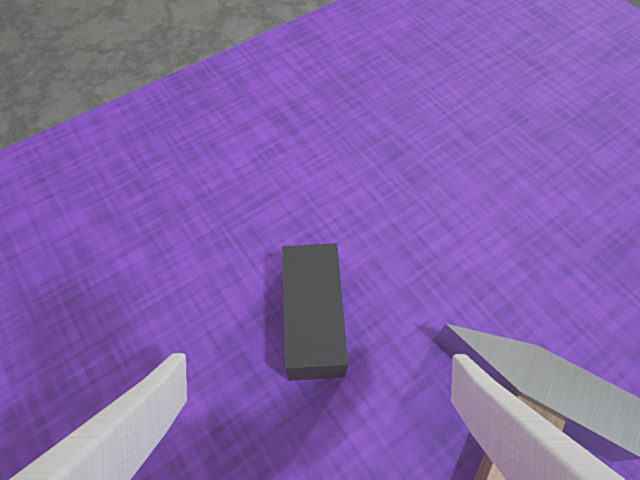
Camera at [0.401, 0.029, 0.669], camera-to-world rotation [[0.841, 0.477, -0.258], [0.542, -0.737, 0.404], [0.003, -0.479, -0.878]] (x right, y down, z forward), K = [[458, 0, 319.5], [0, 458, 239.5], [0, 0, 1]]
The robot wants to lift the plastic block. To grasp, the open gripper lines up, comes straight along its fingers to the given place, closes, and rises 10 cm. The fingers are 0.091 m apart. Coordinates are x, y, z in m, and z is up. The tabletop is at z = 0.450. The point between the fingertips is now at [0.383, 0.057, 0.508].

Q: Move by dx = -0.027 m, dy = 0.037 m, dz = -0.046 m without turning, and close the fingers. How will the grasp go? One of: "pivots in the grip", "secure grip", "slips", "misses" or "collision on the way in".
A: secure grip
